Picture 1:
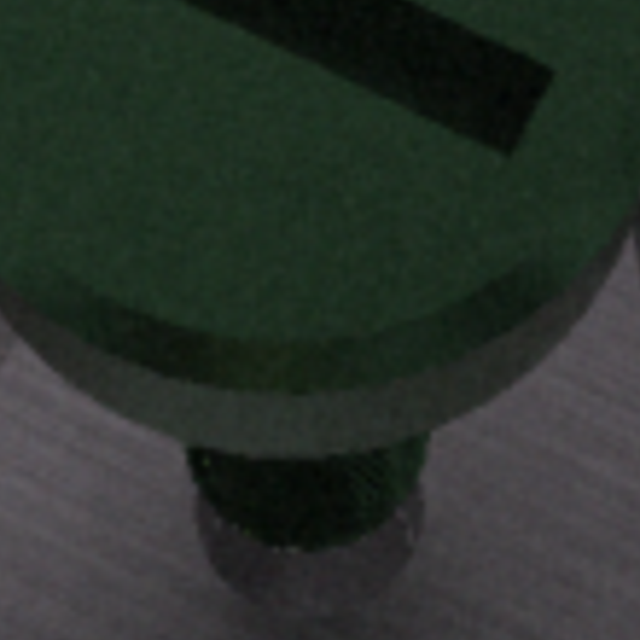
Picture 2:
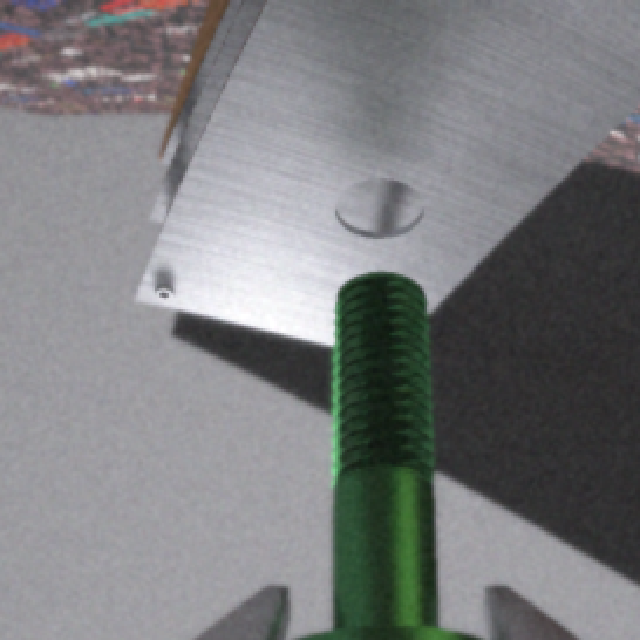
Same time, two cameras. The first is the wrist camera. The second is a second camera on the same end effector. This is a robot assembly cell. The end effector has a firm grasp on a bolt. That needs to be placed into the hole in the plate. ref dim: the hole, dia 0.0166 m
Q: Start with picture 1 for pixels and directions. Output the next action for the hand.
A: It's lined up and straight, so push it straight in.
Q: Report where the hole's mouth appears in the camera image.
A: [309, 502]
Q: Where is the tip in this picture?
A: [306, 435]
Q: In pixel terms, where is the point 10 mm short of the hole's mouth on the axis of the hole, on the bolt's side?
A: [307, 473]
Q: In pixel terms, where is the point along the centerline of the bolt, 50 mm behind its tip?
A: [296, 196]
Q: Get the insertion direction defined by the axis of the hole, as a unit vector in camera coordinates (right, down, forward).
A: [0.02, 0.32, 0.95]
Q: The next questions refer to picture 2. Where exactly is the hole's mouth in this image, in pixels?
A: [379, 209]
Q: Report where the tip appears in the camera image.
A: [380, 297]
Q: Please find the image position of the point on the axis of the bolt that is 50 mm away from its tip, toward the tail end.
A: [384, 571]
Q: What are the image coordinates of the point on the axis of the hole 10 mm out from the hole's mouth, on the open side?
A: [380, 248]
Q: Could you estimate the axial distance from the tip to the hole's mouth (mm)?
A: 21.6 mm
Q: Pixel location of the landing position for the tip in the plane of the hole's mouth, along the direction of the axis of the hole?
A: [379, 209]
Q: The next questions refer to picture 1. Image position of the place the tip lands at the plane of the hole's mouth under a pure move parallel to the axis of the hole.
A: [310, 502]
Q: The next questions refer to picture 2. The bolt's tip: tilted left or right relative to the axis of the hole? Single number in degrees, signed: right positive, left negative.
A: 0
